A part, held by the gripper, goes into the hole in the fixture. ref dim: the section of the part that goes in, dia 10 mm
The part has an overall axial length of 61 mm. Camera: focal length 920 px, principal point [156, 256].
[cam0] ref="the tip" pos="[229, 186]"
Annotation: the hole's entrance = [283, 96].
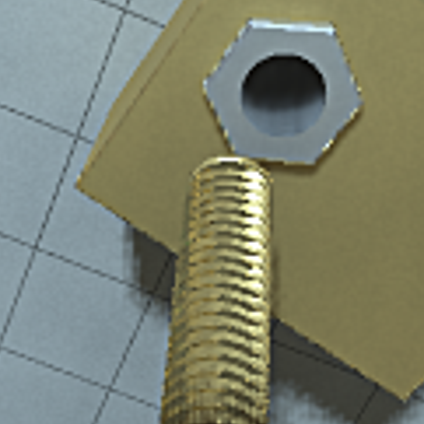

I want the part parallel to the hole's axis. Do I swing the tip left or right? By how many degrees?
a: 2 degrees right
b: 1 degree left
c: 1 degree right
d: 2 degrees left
d
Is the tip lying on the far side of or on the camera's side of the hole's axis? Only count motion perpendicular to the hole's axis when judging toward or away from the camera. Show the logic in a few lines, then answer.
Tip at [229, 186], hole at [283, 96]
Gap along the axis ≈ 13.3 mm
Pushed straight in, it lands at [231, 148]
Its miss has a component of 49.7 px away from the camera
Scale that way ≈ 7.71 px/mm
Offset = 49.7 / 7.71 = 6.4 mm
So: far side
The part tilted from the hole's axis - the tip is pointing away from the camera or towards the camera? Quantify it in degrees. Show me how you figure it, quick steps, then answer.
If it were straight, the part would be seen about 21° from end-on
It's seen about 41° from end-on
Its back end leans 41 - 21 = 20° away from the camera, so its tip points towards the camera
So: towards, 20 degrees
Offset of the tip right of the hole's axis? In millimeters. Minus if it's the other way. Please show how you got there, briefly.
Tip at [229, 186], hole at [283, 96]
Gap along the axis ≈ 13.3 mm
Pushed straight in, it lands at [231, 148]
Its miss has a component of 52.8 px left
Scale that way ≈ 8.06 px/mm
Offset = 52.8 / 8.06 = 6.6 mm
So: -6.6
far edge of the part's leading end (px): [232, 217]
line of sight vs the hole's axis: 16 degrees
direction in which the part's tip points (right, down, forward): [0.10, -0.71, 0.70]
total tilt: 20 degrees
